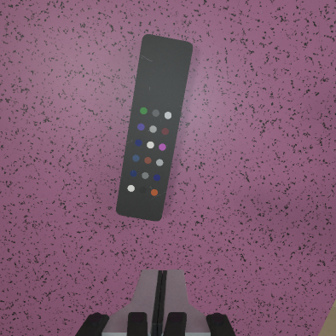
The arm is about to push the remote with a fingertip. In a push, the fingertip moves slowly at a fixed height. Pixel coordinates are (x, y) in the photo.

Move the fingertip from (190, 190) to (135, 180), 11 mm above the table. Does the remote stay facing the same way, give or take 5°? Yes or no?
No
